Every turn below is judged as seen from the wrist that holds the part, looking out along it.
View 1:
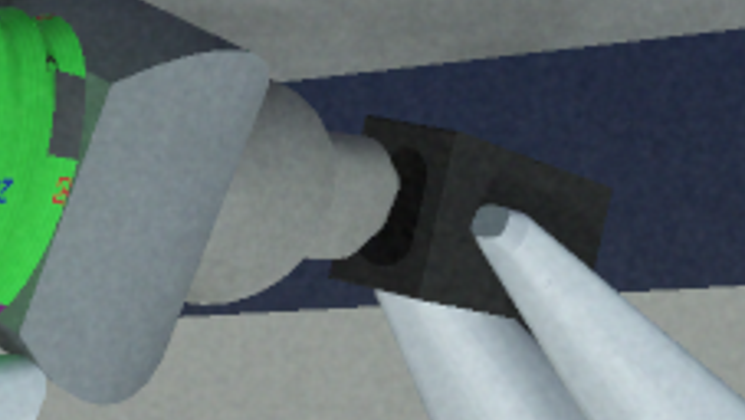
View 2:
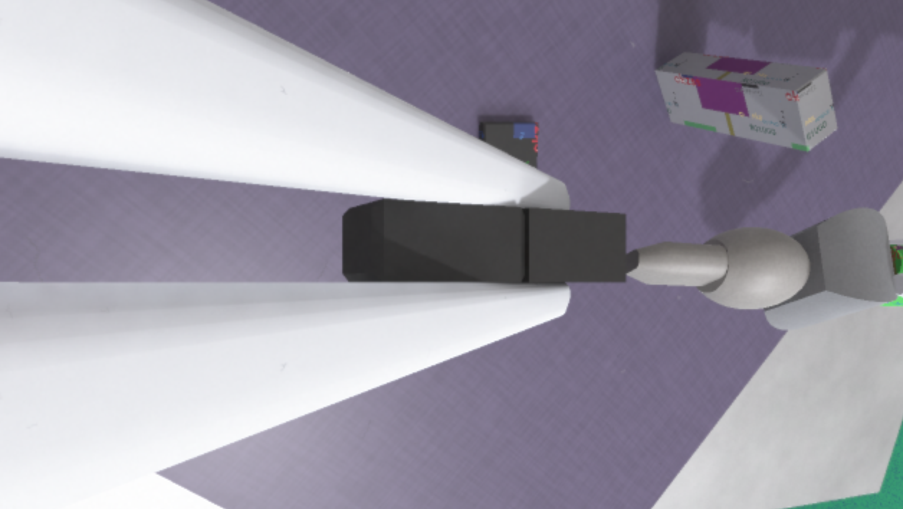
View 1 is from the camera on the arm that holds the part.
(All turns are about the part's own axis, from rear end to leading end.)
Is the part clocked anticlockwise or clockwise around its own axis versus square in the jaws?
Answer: clockwise
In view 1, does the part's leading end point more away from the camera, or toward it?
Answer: away
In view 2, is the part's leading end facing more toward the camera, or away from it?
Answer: toward
